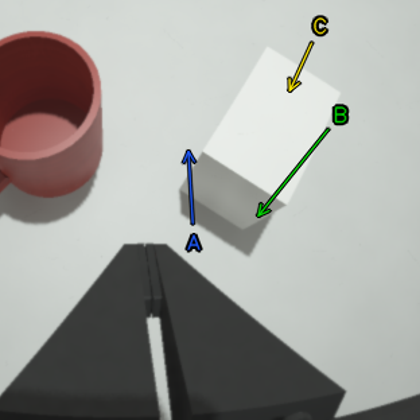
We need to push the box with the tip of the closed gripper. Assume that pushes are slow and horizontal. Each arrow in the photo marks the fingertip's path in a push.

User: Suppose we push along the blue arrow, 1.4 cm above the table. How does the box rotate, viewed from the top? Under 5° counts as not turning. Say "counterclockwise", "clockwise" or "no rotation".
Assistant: clockwise

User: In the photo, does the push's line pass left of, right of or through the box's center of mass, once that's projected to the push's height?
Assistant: Left of it

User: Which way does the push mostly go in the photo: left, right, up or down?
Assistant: up

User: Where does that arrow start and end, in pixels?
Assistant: From [192, 223] to [188, 151]
